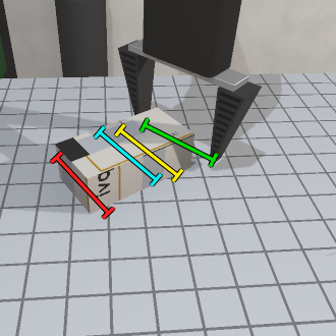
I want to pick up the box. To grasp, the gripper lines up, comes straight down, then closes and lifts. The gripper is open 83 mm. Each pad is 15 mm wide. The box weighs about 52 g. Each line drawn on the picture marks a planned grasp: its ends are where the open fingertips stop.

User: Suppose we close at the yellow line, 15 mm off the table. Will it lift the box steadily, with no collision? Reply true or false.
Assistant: true
